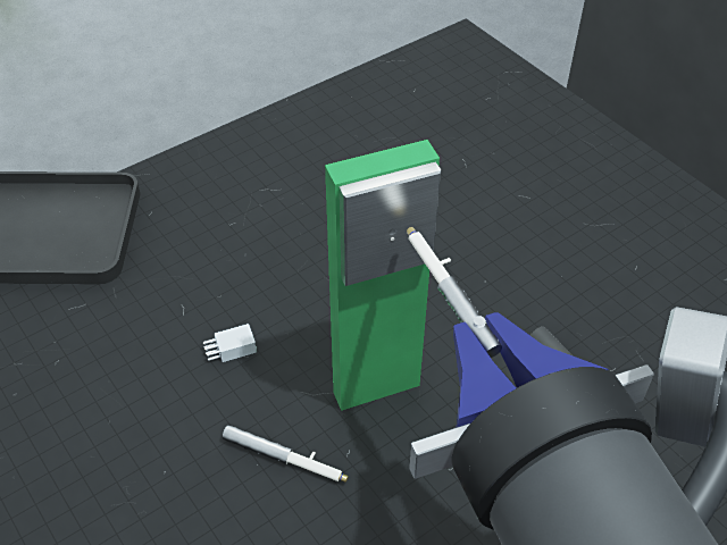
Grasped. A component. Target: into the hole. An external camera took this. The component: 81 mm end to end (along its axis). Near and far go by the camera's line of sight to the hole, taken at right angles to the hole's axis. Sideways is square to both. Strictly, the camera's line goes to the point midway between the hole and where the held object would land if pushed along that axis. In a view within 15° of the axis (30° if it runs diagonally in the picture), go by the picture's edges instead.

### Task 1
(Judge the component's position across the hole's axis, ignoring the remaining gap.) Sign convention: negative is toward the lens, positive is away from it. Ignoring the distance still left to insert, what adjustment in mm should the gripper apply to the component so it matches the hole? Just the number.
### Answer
2
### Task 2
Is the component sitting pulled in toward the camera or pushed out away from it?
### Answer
Pulled in toward the camera, 2 mm.
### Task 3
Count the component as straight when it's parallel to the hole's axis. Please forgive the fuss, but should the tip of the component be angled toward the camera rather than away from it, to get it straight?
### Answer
No
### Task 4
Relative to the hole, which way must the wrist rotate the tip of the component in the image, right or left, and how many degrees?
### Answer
Right, 4 degrees
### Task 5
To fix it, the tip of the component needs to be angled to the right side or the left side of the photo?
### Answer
It needs to be angled to the right side.
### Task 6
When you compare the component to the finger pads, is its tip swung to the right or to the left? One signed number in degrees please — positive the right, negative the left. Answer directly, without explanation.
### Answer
-5
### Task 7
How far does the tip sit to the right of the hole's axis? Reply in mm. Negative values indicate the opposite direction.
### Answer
8
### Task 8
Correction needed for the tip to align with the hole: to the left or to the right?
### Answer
Left
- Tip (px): [410, 229]
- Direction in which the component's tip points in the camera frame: [-0.43, -0.70, 0.57]
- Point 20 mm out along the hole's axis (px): [407, 259]
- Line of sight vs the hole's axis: 50°
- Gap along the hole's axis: 6 mm
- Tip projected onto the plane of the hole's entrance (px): [405, 221]
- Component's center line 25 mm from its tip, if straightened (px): [430, 265]
